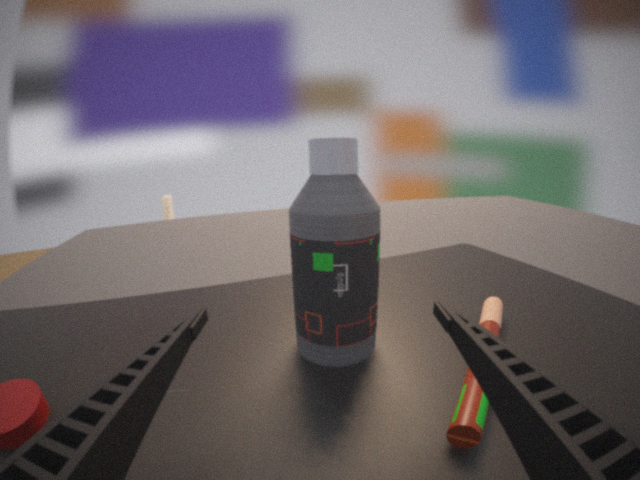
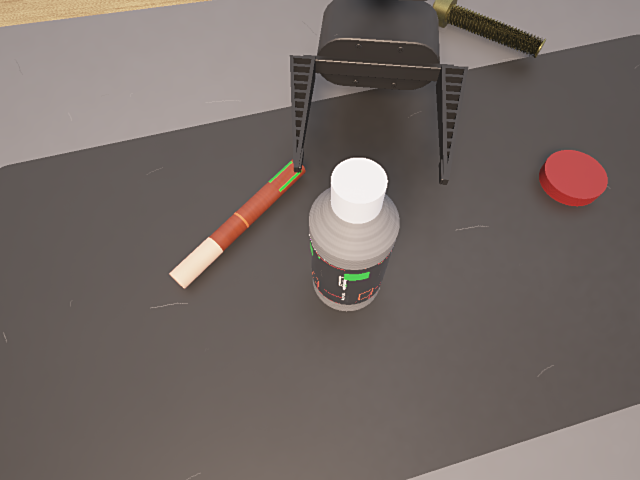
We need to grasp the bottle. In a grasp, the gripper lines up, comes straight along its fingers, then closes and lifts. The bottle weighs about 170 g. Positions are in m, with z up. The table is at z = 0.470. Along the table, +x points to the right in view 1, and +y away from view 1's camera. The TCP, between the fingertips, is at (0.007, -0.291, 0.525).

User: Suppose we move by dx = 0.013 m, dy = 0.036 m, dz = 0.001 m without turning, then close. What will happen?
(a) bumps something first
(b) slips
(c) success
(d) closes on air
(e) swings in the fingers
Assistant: b

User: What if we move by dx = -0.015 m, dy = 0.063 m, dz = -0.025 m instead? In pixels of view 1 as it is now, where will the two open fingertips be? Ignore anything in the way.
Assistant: (222, 301) and (375, 298)

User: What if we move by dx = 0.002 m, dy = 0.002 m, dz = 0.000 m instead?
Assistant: (212, 311) and (434, 304)
